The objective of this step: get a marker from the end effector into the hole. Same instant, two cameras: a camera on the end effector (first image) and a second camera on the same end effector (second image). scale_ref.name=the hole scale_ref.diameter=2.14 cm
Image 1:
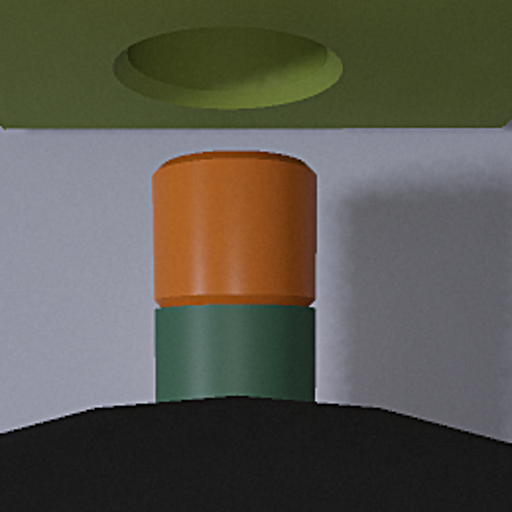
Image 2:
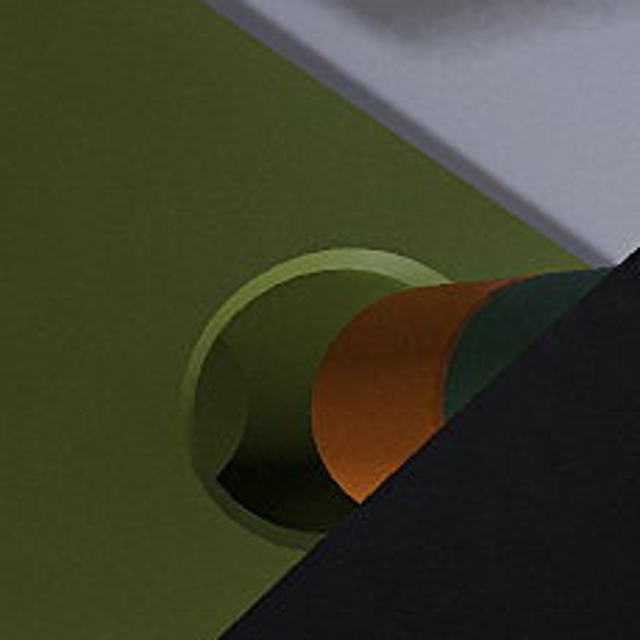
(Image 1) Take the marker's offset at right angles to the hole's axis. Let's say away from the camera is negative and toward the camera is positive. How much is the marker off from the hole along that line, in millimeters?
+0.9 mm
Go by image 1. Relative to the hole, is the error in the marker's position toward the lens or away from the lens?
Toward the lens
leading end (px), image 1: (234, 169)
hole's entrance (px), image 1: (227, 73)
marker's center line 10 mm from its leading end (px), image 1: (234, 264)
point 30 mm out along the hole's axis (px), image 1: (229, 355)
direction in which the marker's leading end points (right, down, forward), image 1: [-0.01, -0.99, -0.13]
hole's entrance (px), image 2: (362, 398)
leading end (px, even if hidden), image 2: (431, 402)
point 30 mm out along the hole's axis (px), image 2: (630, 386)
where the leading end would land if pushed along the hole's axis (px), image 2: (348, 406)
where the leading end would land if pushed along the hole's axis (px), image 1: (234, 70)
